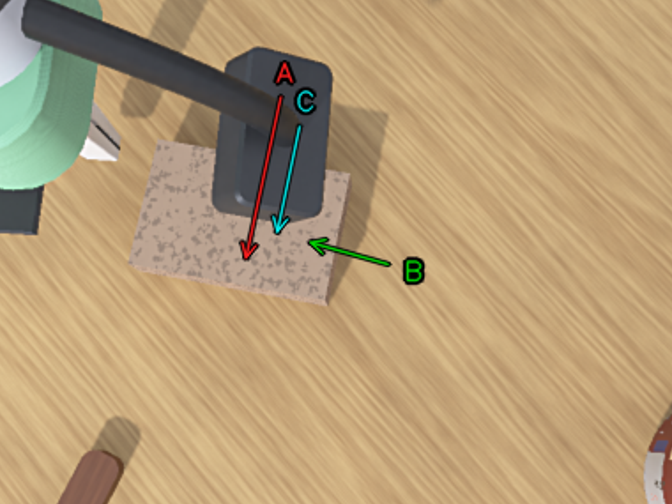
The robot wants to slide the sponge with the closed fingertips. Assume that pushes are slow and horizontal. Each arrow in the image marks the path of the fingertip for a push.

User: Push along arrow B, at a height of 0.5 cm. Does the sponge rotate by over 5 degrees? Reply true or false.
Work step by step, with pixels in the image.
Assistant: The push goes from (388, 264) to (310, 242).
In the image, it goes mostly left.
The center of mass is at (243, 223).
The push's line passes through the center of mass.
Pushing left, through the center of mass, slides it with almost no turn.
Answer: false
